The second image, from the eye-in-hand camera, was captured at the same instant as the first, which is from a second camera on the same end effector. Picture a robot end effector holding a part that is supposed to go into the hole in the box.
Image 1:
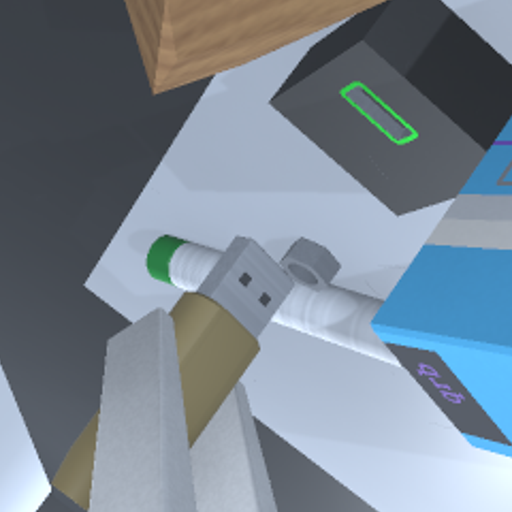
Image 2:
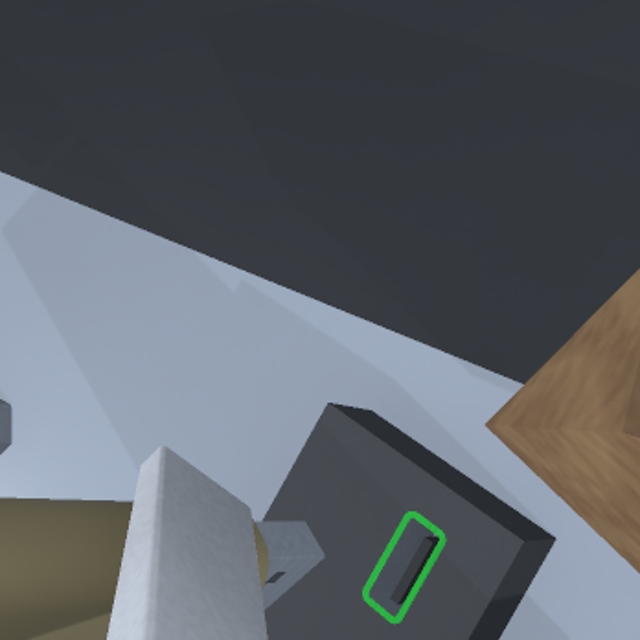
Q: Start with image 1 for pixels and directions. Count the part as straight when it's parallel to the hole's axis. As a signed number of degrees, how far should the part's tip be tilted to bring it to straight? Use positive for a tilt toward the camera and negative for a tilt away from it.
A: -4°
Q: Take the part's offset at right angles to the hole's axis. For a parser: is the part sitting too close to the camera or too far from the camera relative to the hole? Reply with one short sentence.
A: It is too far from the camera.
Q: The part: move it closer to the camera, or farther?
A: Closer
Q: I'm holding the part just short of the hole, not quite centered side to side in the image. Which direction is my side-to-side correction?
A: Rightward.
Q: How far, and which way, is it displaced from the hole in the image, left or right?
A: 0.7 mm left
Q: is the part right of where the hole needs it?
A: no
